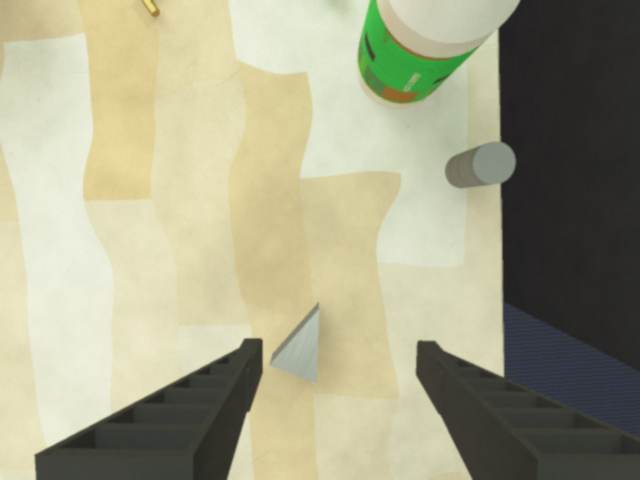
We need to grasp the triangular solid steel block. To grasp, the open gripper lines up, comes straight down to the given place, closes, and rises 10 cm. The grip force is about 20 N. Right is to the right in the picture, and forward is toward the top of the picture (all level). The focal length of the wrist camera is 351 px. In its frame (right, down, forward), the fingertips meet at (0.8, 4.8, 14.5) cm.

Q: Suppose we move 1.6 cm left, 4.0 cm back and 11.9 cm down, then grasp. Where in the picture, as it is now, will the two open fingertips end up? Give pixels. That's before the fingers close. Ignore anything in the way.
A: (266, 341) and (349, 342)

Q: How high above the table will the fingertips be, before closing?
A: 1.3 cm

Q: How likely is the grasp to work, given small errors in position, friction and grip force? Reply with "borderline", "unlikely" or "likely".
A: likely

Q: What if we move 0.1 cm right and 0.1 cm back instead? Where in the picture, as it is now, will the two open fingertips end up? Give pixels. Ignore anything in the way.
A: (266, 358) and (419, 360)

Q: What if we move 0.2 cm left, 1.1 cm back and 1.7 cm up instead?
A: (250, 404) and (422, 406)

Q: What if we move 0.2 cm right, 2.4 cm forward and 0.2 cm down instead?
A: (267, 298) and (420, 300)

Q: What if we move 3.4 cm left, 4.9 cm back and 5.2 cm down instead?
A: (218, 400) and (328, 402)
